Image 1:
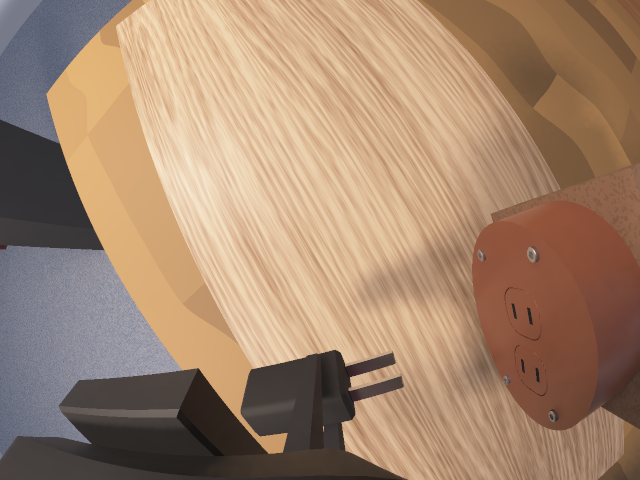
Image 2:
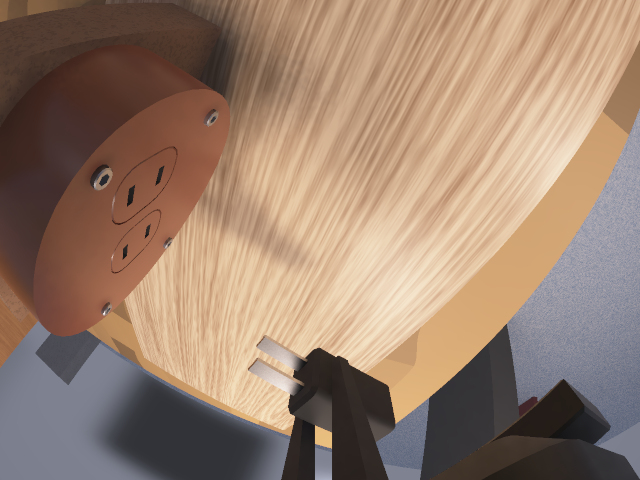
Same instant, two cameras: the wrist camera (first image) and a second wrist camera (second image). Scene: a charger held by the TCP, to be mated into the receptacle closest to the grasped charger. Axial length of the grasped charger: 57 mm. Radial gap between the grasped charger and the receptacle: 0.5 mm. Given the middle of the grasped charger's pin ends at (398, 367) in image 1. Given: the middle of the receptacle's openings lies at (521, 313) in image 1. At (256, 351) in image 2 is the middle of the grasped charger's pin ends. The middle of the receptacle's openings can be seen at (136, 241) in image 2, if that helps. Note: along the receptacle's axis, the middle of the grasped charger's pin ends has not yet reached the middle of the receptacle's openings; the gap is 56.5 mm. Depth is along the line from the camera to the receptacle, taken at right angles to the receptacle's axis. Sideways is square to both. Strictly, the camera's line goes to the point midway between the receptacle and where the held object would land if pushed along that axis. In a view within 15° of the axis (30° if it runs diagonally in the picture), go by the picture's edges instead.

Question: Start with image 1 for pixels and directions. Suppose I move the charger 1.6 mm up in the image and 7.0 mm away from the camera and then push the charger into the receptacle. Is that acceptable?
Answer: No. Twist the charger 22.7° counterclockwise, as seen from its back end. Then make that move, and slide it straight in.
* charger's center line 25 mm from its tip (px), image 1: (331, 386)
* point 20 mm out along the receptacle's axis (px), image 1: (481, 332)
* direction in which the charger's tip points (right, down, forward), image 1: [0.95, -0.30, -0.06]
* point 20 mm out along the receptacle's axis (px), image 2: (179, 275)
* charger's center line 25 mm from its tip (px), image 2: (315, 385)
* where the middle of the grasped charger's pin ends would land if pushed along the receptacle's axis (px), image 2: (123, 255)
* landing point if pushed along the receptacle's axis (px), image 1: (530, 313)
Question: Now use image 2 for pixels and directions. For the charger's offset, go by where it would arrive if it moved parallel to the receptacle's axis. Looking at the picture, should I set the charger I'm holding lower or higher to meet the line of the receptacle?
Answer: higher
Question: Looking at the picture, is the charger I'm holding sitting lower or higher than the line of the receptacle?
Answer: lower
